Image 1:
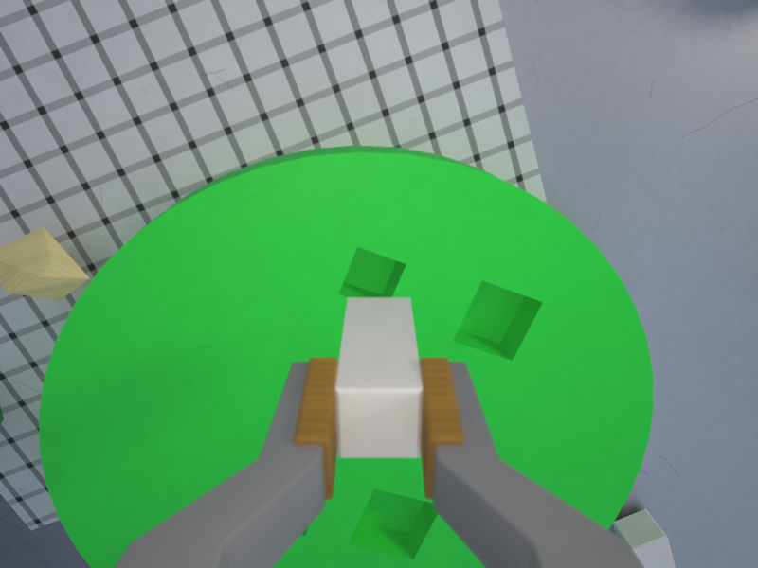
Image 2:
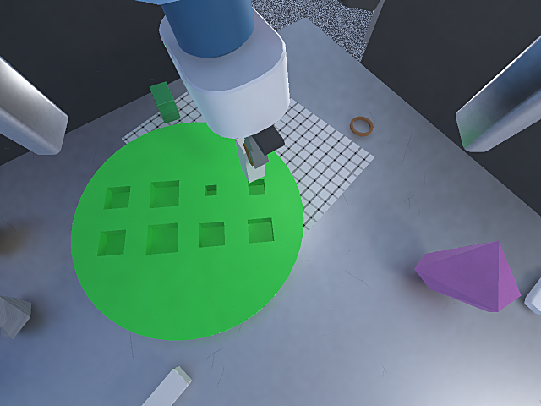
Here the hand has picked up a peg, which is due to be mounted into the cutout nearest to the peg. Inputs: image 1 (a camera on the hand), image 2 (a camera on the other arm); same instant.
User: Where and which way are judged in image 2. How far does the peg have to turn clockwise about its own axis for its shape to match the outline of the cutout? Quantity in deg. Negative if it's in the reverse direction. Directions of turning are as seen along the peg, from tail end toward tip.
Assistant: 22.1
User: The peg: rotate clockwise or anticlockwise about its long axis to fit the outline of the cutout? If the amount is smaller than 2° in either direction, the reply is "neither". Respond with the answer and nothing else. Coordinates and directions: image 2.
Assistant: Clockwise
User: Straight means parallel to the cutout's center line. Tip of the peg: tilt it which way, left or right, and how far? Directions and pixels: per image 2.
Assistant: 4.5° to the left
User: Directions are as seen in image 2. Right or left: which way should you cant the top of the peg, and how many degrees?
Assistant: Right, 4.5 degrees
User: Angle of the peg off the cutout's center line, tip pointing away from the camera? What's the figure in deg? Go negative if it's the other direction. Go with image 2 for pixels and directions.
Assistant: -4.9
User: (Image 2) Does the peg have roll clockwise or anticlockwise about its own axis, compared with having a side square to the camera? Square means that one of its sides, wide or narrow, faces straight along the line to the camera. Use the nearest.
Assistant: Anticlockwise
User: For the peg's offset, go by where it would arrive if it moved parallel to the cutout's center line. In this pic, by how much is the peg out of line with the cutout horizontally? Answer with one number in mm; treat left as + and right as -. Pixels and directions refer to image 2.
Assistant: +3 mm
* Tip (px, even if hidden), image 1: (378, 324)
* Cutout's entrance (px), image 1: (372, 279)
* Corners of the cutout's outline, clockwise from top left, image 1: (357, 246), (406, 264), (386, 309), (338, 294)
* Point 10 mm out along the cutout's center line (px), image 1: (375, 288)
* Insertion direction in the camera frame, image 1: [-0.11, -0.35, 0.93]
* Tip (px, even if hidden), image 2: (253, 173)
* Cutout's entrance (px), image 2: (256, 186)
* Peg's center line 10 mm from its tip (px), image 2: (252, 167)
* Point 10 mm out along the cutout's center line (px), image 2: (256, 183)
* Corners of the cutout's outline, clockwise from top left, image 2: (247, 180), (264, 179), (265, 193), (248, 195)
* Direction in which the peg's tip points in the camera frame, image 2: [0.06, 0.47, 0.88]
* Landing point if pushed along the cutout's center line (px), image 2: (253, 187)
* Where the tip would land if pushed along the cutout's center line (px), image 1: (368, 286)
